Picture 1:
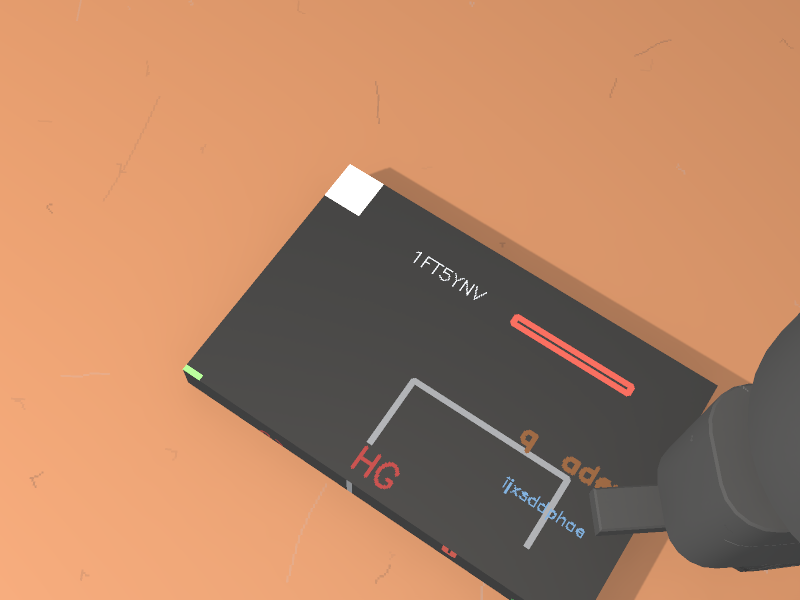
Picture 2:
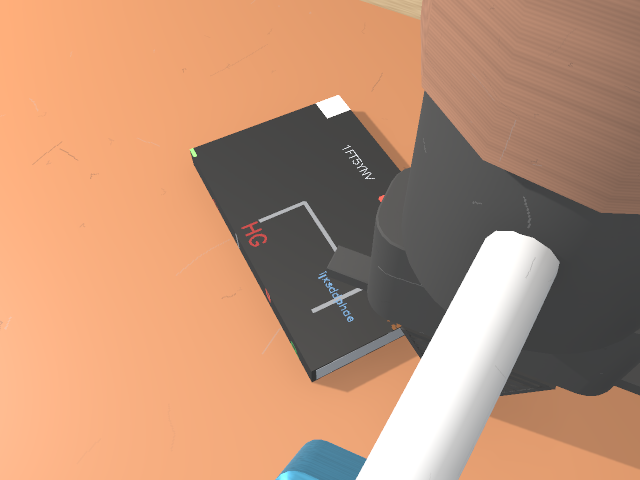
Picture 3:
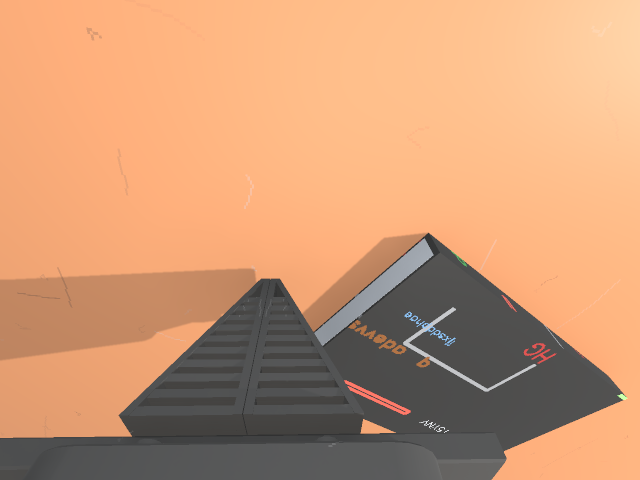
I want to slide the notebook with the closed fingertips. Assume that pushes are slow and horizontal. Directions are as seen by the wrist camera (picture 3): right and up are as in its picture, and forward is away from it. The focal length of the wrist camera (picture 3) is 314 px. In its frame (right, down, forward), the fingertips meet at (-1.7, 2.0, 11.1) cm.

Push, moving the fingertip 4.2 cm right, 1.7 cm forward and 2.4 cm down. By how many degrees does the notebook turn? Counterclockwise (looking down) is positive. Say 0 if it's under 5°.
0

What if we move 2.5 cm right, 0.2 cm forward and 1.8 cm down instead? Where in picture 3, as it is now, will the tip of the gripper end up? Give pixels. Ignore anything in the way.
(342, 345)
